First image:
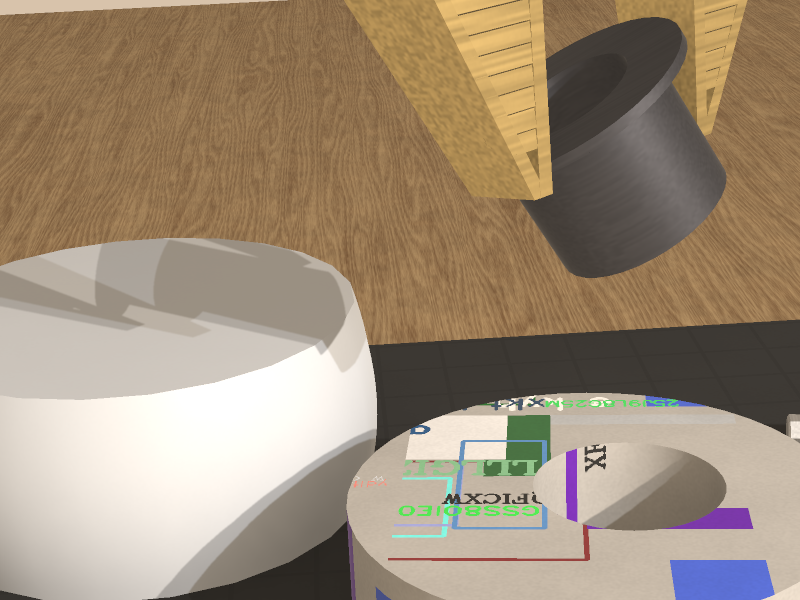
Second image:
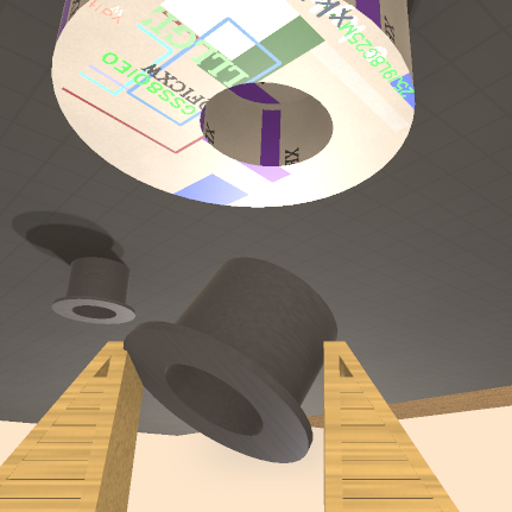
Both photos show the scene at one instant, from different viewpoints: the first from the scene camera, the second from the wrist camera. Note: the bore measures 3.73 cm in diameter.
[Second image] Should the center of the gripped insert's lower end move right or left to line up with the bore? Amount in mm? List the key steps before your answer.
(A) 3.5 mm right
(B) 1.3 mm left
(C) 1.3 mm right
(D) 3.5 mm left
Leading end at [274, 309], bore at [267, 129]
Gap along the axis ≈ 53.7 mm
Pushed straight in, it lands at [279, 129]
Its miss has a component of 12.6 px right
Scale that way ≈ 3.56 px/mm
Offset = 12.6 / 3.56 = 3.5 mm
So: D
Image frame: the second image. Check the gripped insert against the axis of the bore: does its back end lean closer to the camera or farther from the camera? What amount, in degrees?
closer, 17°
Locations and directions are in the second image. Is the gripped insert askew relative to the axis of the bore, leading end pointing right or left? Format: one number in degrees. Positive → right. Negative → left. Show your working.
Leading end at [274, 309]
20 mm back along its center line: [232, 372]
If it were straight, that would be at [272, 390]
The difference has a component of 40.1 px left
At about 4.4 px/mm, that's 40.1 / 4.4 = 9.1 mm
Its back end leans asin(9.1 / 20) = 27° that way, so its leading end points right
So: +27
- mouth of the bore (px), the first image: [628, 484]
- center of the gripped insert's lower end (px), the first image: [642, 216]
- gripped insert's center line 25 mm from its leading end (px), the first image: [574, 109]
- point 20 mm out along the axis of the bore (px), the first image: [629, 389]
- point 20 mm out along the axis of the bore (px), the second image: [264, 190]
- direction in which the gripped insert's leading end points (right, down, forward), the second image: [0.43, -0.68, 0.59]
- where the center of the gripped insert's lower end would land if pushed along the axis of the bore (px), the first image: [640, 477]
